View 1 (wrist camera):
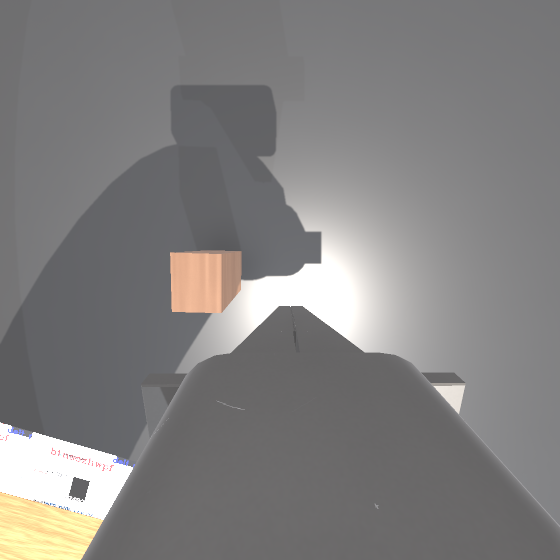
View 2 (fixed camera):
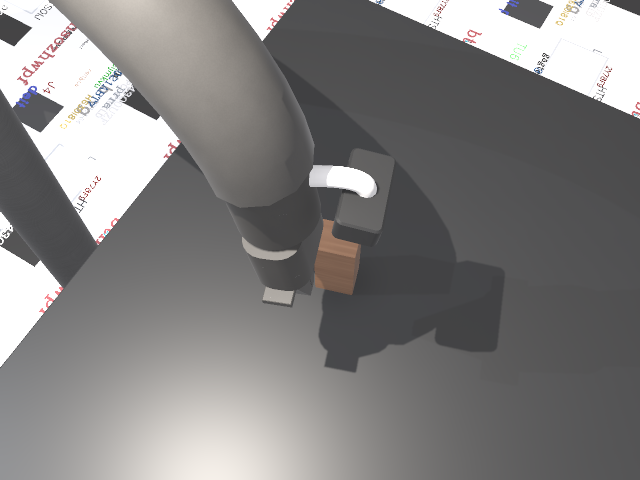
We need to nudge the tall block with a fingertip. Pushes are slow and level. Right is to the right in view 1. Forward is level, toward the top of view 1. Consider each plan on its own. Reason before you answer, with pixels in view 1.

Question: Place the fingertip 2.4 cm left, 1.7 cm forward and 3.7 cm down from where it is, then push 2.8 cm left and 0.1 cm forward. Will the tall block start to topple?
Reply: Center of mass: [213, 275]
Path: [254, 279] to [215, 278]
The push is 6.4 cm up, and the edge of the base is 1.6 cm past the center of mass.
Tipping takes table friction over about 0.2, and most tables have more.
Answer: Yes.

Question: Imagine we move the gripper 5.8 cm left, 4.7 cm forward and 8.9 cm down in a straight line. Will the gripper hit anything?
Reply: Path of the gripper's tip: [290, 316] to [221, 239]
Height above the table: 10.1 cm to 1.3 cm
After 5.5 cm, a finger hits the tall block at [220, 293].
Answer: Yes

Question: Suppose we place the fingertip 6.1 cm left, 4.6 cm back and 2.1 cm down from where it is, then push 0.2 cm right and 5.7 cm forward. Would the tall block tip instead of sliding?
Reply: Center of mass: [213, 275]
Path: [200, 372] to [199, 291]
The push is 8.0 cm up, and the edge of the base is 1.9 cm past the center of mass.
Tipping takes table friction over about 0.2, and most tables have more.
Answer: Yes

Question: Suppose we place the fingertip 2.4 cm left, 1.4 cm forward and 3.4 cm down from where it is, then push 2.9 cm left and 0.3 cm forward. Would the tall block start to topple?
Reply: Center of mass: [213, 275]
Path: [254, 284] to [213, 280]
The push is 6.7 cm up, and the edge of the base is 1.6 cm past the center of mass.
Tipping takes table friction over about 0.2, and most tables have more.
Answer: Yes
